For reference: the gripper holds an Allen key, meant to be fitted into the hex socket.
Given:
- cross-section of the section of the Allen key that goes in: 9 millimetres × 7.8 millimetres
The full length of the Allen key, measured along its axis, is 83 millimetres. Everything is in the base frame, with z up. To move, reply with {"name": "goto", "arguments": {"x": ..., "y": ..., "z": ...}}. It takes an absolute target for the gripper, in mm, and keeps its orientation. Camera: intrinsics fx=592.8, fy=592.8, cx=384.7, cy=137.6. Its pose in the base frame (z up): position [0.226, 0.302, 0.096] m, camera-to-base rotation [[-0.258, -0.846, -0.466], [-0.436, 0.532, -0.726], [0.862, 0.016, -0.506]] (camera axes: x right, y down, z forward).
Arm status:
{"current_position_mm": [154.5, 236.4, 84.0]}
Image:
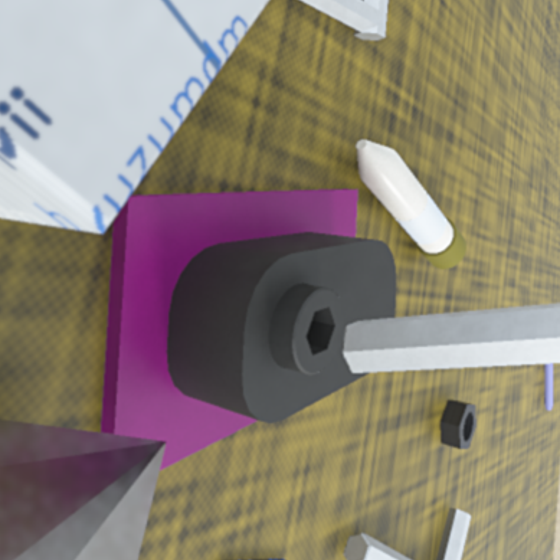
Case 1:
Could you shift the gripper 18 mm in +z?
{"name": "goto", "arguments": {"x": 154.5, "y": 236.4, "z": 102.0}}
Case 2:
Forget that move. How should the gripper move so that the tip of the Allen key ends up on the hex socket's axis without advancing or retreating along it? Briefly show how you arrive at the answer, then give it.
Now at [154.5, 236.4, 84.0]
Move by [-2.7, -3.6, 0.0]
x: 154.5 - 2.7 = 151.8
y: 236.4 - 3.6 = 232.8
z: 84.0 + 0.0 = 84.0
Answer: {"name": "goto", "arguments": {"x": 151.8, "y": 232.8, "z": 84.0}}
